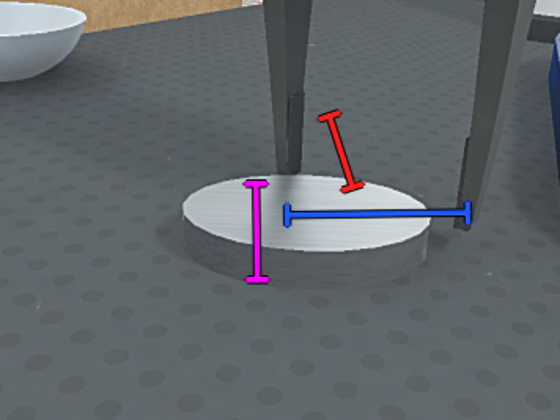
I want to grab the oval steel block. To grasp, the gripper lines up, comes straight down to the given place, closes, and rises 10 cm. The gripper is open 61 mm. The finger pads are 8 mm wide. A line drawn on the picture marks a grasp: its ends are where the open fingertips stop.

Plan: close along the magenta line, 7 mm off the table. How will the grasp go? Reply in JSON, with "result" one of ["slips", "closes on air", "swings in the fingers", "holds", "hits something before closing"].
{"result": "holds"}
